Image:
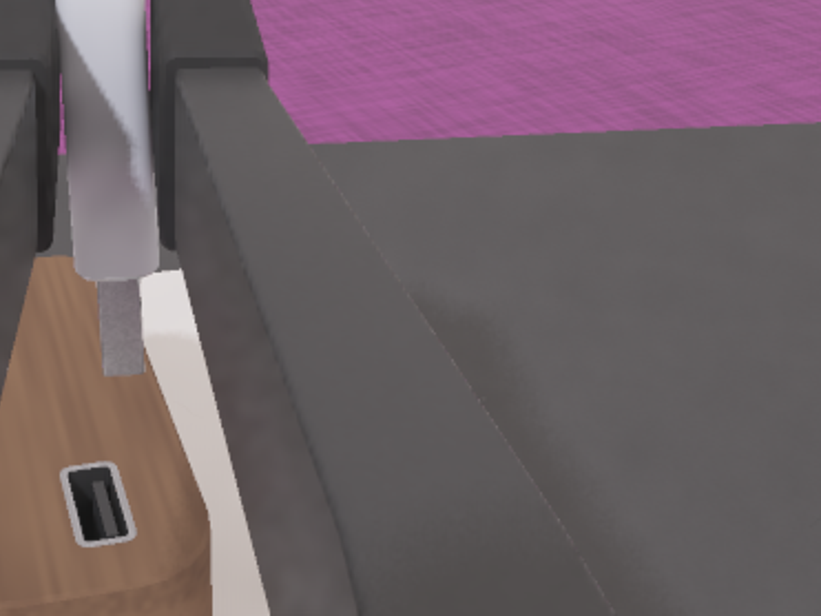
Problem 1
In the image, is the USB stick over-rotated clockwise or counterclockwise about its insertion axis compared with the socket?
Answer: clockwise
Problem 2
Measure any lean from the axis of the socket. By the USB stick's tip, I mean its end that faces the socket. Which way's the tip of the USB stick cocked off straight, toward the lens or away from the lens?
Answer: Away
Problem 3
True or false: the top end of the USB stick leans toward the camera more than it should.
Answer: True
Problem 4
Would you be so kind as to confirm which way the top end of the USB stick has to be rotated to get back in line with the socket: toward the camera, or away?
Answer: Away
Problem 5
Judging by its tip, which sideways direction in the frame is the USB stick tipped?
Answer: Right
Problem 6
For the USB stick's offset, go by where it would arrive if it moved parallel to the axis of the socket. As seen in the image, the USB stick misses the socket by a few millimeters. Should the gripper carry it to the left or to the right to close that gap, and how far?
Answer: To the left, 3.5 mm
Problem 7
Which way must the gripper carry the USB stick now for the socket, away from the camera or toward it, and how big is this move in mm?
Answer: Away from the camera, 4.3 mm.
